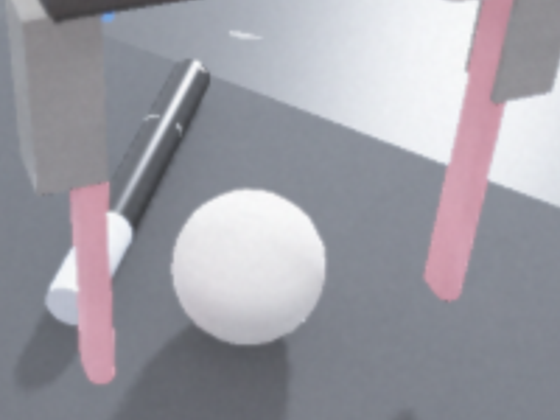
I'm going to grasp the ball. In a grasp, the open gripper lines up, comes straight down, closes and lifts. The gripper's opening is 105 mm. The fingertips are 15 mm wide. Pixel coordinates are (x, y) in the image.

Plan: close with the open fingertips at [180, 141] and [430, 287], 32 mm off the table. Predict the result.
A finger catches its edge, and pushes it aside.
